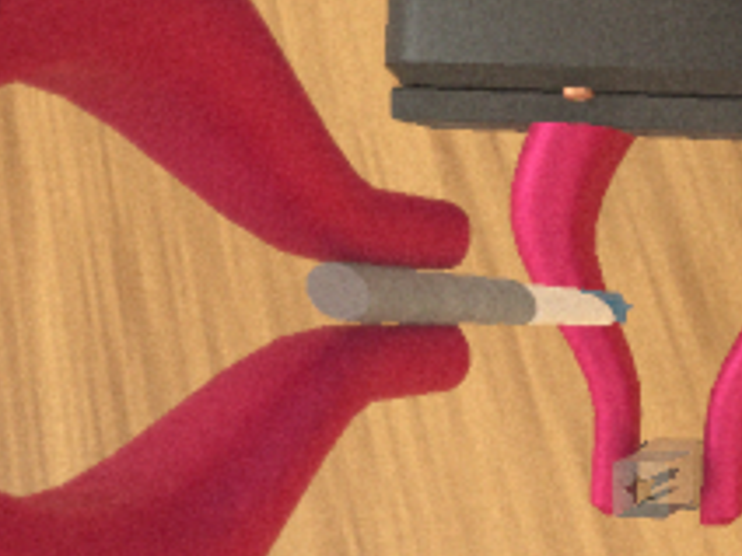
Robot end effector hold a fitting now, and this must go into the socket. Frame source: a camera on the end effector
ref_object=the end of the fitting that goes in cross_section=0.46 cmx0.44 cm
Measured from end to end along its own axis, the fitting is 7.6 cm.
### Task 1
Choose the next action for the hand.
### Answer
Turn the fitting 25° counterclockwise, as seen from its back end. Shift the fitting 29 mm down in the image and 9 mm away from the camera. Then push it straight in.
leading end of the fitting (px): [619, 308]
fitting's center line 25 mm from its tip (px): [555, 304]
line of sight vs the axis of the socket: 21°
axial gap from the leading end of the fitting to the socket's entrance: 14 mm
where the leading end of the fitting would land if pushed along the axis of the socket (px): [648, 308]
